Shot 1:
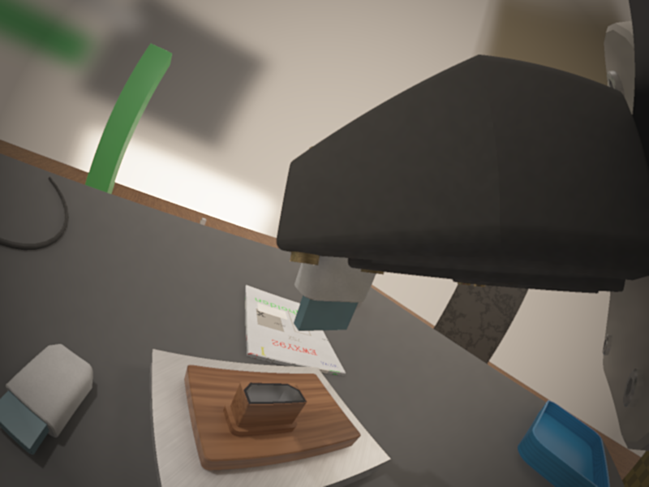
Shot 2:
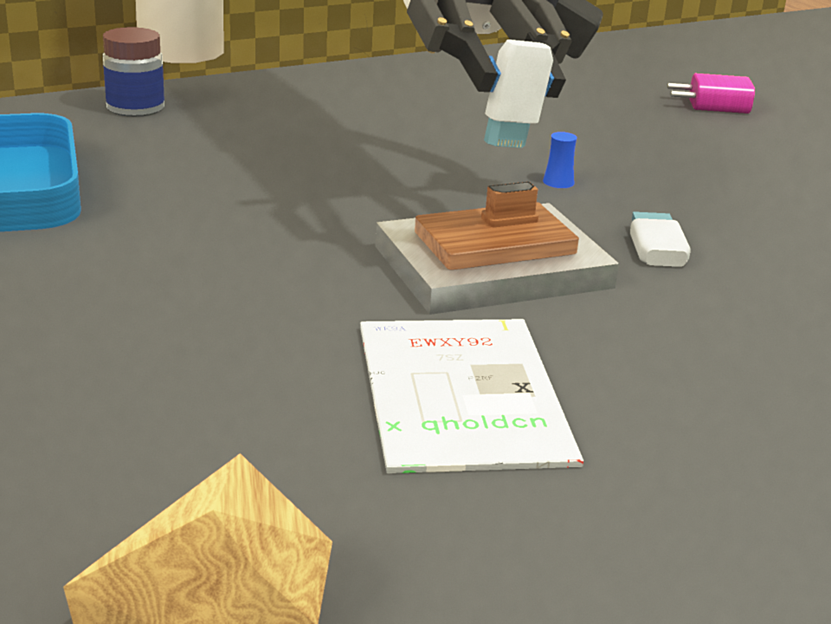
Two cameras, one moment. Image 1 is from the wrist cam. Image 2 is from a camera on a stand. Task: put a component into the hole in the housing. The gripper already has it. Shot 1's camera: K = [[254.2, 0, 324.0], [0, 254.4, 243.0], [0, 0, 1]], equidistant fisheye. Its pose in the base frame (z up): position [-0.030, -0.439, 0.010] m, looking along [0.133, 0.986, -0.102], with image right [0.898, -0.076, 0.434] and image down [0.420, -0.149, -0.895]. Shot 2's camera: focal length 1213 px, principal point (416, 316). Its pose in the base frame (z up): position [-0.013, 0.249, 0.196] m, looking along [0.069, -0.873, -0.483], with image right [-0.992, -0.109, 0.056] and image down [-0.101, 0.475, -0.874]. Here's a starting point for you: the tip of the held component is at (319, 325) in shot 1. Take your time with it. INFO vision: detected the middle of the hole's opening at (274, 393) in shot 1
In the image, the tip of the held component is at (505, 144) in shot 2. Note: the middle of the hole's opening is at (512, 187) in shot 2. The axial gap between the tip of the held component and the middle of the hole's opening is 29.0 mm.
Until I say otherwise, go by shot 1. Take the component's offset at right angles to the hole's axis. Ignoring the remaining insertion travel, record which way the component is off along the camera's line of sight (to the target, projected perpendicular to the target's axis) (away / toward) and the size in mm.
Away, 14.1 mm
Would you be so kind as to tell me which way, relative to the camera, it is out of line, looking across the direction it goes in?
Away from the camera
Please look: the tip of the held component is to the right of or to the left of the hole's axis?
right
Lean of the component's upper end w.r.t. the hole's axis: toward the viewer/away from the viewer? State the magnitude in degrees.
5.9 deg toward
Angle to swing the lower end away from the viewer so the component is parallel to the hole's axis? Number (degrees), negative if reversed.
-5.9
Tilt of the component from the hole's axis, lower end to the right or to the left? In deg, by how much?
5.8 deg right
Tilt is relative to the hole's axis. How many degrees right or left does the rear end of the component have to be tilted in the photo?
5.8° right.
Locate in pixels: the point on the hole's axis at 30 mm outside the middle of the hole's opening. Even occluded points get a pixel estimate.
(306, 333)
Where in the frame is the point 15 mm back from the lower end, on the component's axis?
(332, 291)
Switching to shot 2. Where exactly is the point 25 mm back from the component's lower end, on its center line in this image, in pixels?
(516, 98)
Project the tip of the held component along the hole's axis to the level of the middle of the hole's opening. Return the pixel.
(500, 195)
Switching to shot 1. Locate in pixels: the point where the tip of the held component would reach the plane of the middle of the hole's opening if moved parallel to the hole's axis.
(290, 378)
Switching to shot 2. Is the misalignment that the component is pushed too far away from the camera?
No
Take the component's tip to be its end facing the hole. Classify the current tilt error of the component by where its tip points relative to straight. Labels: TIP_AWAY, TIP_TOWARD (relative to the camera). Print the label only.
TIP_TOWARD
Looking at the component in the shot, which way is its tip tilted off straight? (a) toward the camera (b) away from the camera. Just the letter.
a
